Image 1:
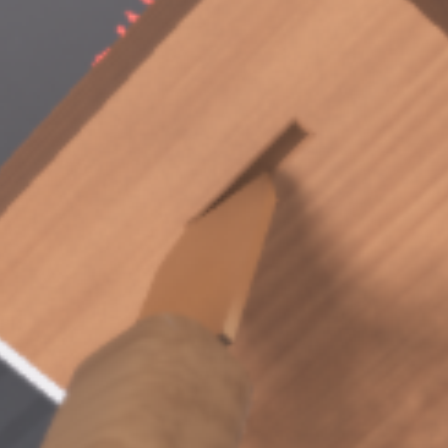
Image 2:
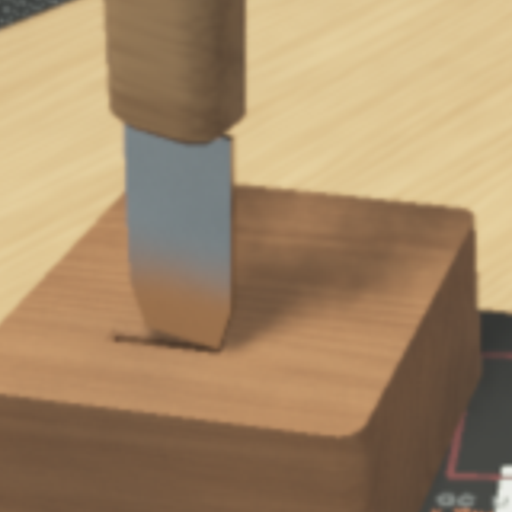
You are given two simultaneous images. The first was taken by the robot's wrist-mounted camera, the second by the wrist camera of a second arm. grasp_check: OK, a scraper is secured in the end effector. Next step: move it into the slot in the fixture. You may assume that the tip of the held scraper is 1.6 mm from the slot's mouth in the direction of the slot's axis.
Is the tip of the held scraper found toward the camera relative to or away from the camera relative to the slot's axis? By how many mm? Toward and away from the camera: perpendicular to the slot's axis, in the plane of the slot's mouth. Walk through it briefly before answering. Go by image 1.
Image 1: tip at [227, 202], slot at [248, 181]
Image 2: tip at [182, 336], slot at [166, 341]
Let g be the gap along the axis, d the offset away from image 1's camera, and s the offset to the right in image 1
s ≈ -2.2 mm
In image 1 it looks 2.8 mm out along the axis: 0.38 g + 0.92 d + 0.01 s = 2.8
In image 2 it looks 0.4 mm out along the axis: 0.85 g + 0.06 d + 0.52 s = 0.4
Solving: g = 1.6 mm, d = 2.4 mm
Answer: 2.4 mm away

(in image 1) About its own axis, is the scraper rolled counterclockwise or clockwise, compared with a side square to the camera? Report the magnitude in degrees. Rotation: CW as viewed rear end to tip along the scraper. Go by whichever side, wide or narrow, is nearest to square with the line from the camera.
32° clockwise

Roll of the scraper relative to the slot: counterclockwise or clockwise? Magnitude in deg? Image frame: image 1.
7° clockwise

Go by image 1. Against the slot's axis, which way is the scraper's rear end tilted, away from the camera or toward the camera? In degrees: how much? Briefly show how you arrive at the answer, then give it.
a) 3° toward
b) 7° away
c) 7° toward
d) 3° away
If it were straight, the scraper would be seen about 23° from end-on
It's seen about 30° from end-on
Its rear end leans 30 - 23 = 7° away from the camera, so its tip points toward the camera
Answer: b

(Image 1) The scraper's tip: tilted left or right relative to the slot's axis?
Right

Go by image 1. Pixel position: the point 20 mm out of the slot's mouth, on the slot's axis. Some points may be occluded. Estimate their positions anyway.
[239, 249]

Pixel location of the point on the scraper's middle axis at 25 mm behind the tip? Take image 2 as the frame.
[180, 202]

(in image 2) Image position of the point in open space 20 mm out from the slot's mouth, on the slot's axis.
[146, 232]

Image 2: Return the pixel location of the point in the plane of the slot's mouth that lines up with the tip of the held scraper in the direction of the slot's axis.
[184, 344]

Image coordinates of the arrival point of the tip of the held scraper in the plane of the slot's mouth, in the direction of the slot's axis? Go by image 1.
[228, 197]
